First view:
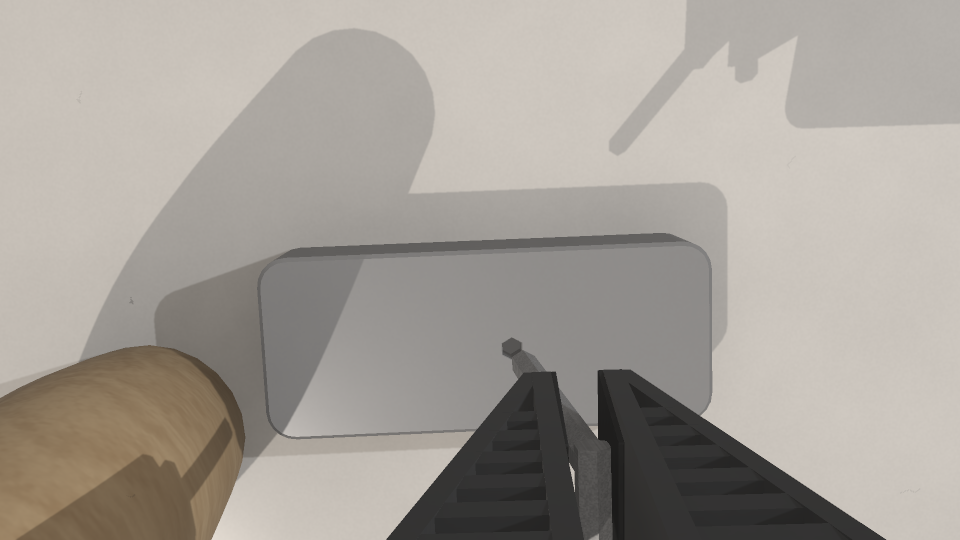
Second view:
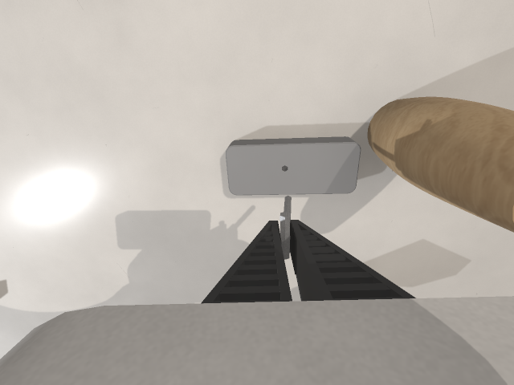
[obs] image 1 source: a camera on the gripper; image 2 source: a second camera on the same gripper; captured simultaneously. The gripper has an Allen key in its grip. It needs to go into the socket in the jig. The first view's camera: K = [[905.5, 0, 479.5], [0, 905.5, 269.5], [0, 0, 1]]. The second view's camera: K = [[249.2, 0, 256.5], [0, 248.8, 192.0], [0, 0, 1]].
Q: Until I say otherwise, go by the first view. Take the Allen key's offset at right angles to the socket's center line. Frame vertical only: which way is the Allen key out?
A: Toward the top
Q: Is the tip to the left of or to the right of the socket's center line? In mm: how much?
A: 0.5 mm left
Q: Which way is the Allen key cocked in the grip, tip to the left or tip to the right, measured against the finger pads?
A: Left
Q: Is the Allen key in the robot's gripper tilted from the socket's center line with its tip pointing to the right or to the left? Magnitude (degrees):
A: 5° left
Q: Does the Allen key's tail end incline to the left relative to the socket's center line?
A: No
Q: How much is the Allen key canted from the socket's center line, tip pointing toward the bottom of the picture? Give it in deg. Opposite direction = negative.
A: 1
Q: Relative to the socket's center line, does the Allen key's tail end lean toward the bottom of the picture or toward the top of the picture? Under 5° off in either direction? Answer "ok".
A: ok
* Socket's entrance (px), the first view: (512, 348)
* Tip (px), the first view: (523, 362)
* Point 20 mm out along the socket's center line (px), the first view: (518, 373)
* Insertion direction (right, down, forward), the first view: [-0.03, -0.14, 0.99]
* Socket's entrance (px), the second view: (284, 168)
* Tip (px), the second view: (288, 198)
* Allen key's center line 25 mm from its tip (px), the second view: (286, 220)
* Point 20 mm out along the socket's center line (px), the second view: (286, 178)
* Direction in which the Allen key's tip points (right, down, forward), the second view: [0.14, -0.41, 0.90]
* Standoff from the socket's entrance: 36.8 mm
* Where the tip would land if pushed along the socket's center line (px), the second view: (285, 176)
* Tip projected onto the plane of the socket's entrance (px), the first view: (509, 319)
